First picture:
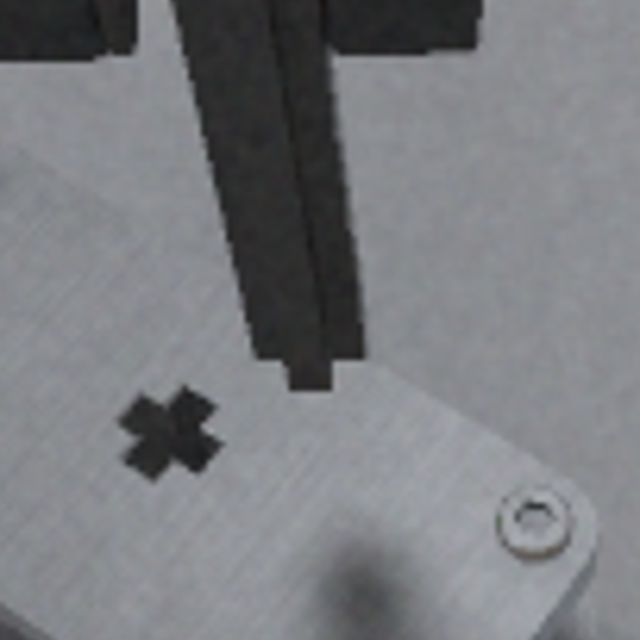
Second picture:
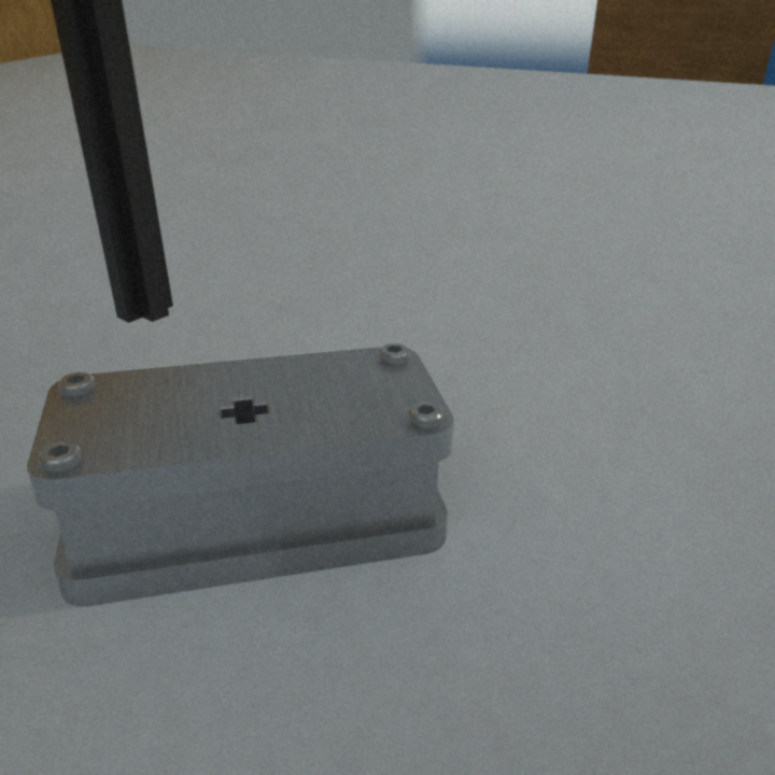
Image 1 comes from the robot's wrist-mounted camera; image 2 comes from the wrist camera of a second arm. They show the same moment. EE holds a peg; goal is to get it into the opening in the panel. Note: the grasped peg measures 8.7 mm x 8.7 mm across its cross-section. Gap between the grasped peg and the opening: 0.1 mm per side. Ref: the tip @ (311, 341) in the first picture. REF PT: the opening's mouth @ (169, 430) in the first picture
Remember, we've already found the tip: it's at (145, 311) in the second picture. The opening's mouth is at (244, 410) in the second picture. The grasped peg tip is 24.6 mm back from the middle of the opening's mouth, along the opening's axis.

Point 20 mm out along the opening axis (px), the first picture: (131, 325)
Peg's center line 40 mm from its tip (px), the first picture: (260, 59)
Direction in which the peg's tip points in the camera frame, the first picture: [-0.01, 0.43, 0.90]
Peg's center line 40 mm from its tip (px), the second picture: (97, 54)
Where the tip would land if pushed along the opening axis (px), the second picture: (164, 433)
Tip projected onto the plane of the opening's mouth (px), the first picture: (340, 469)
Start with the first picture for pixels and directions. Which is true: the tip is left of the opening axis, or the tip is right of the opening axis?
Right
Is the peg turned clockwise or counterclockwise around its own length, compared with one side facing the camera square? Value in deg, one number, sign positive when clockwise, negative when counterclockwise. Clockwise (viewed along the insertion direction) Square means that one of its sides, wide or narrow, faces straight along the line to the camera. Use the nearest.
10
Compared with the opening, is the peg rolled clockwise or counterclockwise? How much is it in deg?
Counterclockwise, 36°
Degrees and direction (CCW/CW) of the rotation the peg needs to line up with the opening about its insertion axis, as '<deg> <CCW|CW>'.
36 CW
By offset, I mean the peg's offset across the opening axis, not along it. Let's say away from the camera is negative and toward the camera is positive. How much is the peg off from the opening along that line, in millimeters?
+8.4 mm
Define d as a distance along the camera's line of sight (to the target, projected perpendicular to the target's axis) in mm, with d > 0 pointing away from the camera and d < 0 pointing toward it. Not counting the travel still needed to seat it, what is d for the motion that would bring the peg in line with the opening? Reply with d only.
8.4
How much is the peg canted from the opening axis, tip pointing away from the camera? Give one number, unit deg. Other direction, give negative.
1
